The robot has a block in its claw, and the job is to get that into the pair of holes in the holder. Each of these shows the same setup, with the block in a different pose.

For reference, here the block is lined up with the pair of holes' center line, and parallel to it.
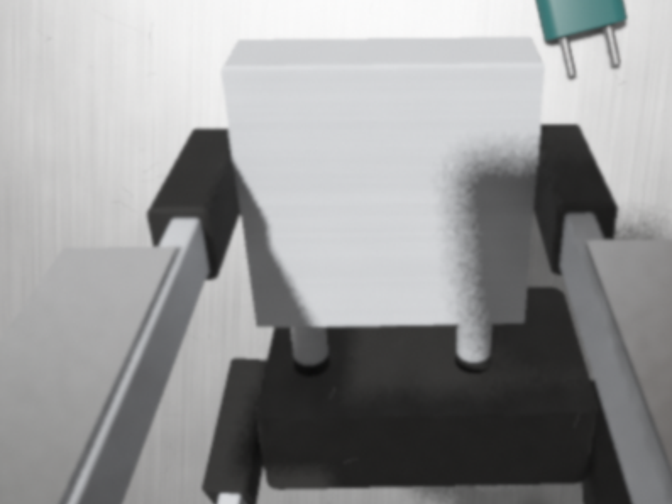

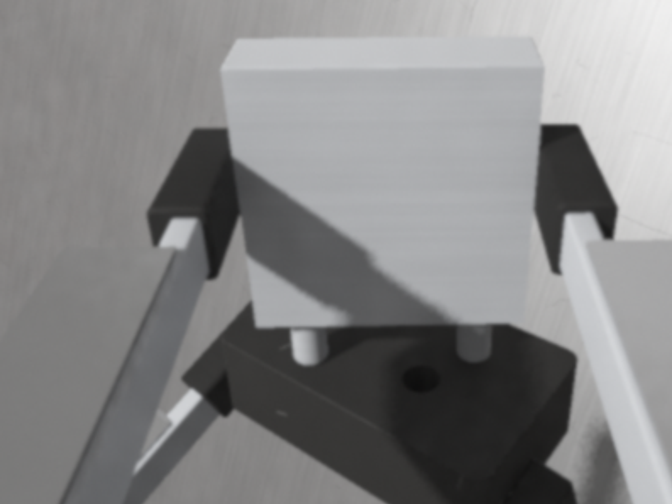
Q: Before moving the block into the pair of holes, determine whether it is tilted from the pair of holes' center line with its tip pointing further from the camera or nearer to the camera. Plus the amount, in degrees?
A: 0°
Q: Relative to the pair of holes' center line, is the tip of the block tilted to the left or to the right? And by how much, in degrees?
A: 0°
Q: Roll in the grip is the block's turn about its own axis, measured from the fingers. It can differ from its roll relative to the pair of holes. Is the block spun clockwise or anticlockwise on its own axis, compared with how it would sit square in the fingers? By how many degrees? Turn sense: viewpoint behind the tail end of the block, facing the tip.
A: 0°
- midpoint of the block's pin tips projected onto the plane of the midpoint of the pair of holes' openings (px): [392, 354]
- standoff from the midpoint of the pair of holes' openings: 0 mm

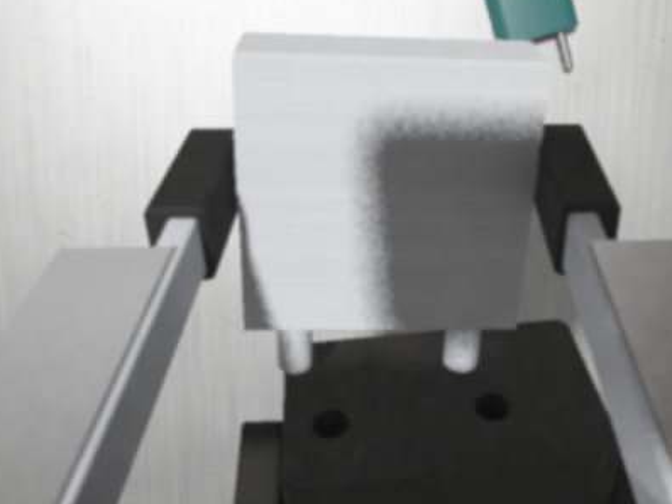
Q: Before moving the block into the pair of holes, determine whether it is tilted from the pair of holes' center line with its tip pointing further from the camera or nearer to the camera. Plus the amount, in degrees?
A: nearer, 6°
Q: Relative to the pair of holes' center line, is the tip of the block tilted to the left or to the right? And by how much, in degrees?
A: left, 4°
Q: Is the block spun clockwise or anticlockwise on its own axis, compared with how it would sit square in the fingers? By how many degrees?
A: anticlockwise, 4°
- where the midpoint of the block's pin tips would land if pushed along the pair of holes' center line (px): [379, 401]
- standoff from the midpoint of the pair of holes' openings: 10 mm

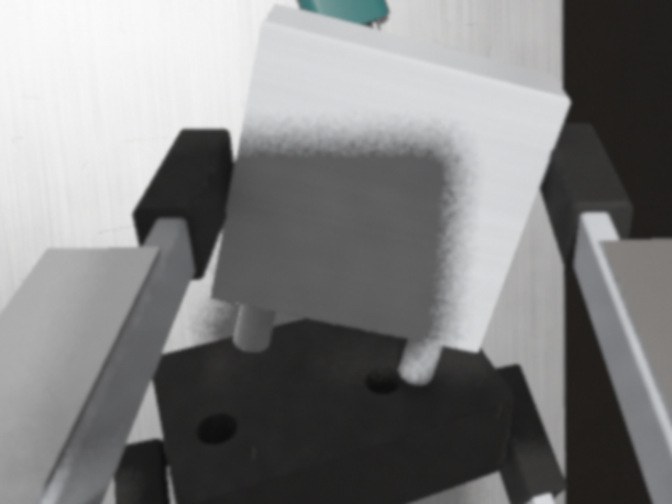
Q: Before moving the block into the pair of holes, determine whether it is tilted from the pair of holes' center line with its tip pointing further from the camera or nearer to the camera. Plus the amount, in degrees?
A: nearer, 3°
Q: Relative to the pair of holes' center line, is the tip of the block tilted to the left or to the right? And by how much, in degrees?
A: left, 14°
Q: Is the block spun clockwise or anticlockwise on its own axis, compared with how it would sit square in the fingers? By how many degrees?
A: anticlockwise, 1°
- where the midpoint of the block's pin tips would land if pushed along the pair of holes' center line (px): [334, 378]
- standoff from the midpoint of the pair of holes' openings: 5 mm

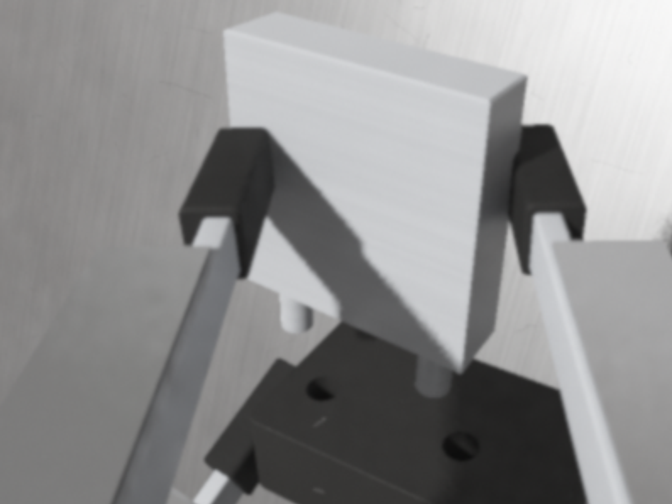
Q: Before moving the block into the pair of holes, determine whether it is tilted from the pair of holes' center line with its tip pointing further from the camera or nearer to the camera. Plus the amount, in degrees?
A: further, 1°
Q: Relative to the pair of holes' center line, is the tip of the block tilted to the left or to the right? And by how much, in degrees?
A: left, 3°
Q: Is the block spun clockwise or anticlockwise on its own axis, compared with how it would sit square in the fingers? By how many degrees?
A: clockwise, 32°
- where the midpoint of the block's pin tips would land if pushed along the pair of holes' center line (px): [364, 402]
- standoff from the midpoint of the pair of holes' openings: 12 mm

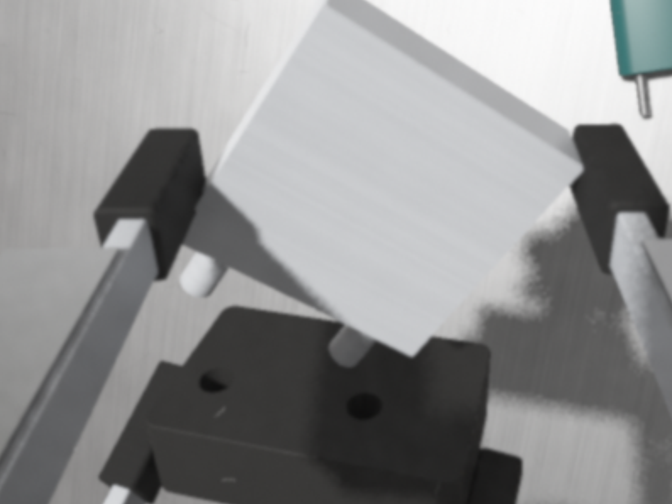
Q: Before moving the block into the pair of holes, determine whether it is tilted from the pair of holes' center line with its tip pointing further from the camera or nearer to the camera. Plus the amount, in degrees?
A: further, 11°
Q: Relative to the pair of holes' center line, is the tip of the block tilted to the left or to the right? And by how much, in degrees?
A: left, 33°
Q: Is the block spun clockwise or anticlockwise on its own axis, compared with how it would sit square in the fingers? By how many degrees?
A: clockwise, 1°
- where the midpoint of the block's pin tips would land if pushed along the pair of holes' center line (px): [279, 388]
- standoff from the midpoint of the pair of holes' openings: 17 mm

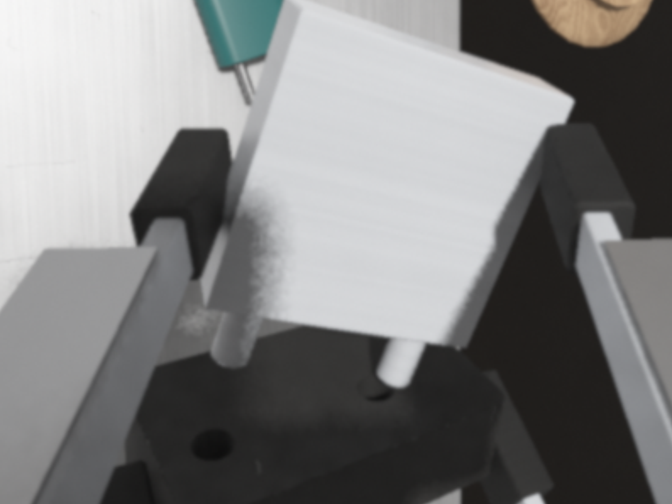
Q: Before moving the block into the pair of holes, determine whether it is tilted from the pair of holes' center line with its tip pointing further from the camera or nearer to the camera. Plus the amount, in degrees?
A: nearer, 7°
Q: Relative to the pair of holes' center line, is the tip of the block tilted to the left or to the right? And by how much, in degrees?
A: left, 14°
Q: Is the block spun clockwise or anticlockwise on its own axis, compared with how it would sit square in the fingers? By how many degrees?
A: anticlockwise, 19°
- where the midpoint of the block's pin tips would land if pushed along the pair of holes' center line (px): [312, 391]
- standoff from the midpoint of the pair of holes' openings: 5 mm

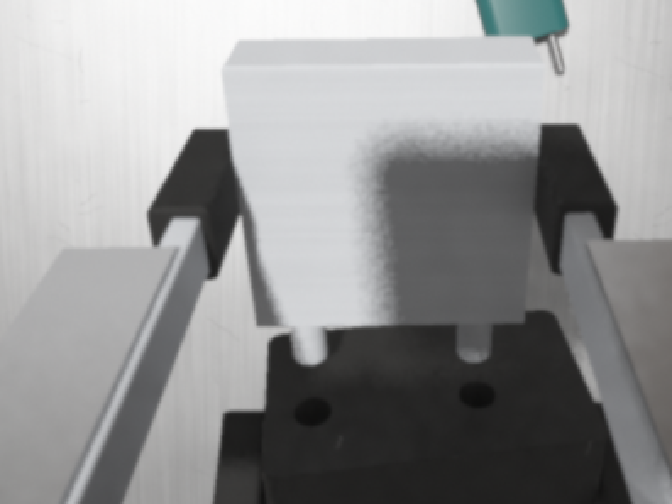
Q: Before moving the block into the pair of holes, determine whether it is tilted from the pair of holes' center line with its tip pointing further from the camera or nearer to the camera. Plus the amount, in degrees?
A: 0°
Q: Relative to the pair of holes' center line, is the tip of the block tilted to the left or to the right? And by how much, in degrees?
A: 0°
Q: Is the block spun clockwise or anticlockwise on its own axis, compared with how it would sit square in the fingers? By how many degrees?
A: 0°
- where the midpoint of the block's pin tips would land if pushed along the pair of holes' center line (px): [393, 377]
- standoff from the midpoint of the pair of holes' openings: 6 mm
